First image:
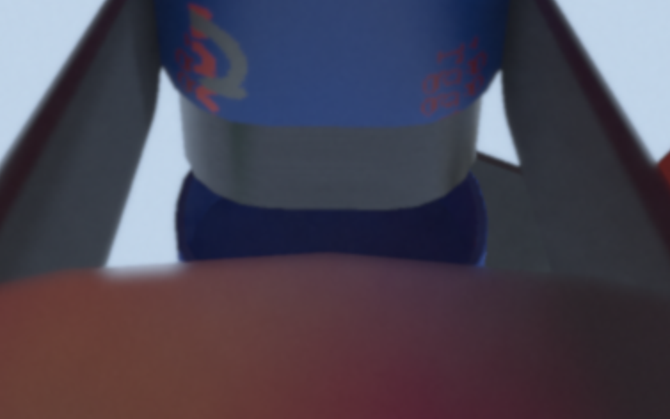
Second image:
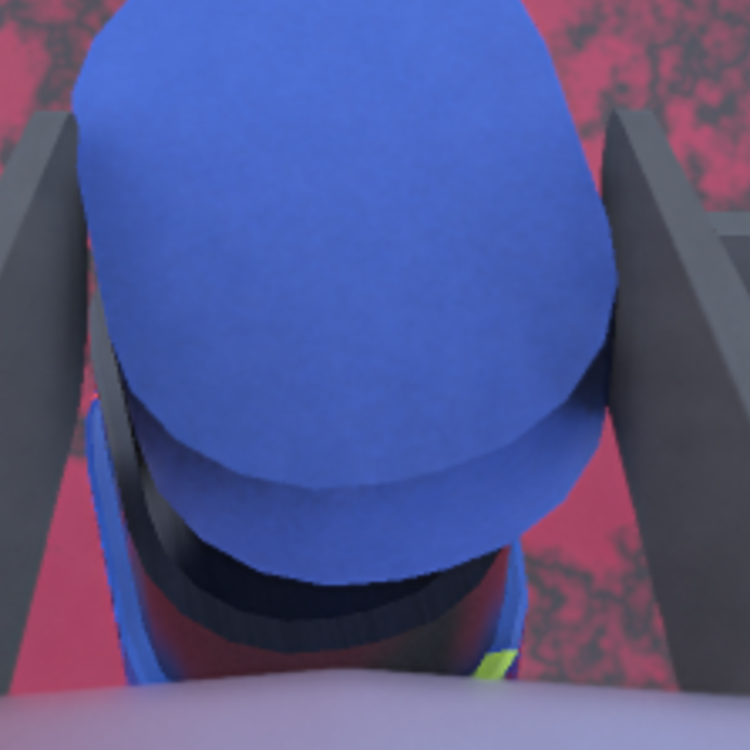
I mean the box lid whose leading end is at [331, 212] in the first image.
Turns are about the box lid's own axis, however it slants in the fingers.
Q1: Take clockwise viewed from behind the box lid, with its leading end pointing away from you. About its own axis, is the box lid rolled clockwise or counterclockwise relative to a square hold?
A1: Counterclockwise

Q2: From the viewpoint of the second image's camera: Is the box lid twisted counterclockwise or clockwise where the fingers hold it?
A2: Counterclockwise
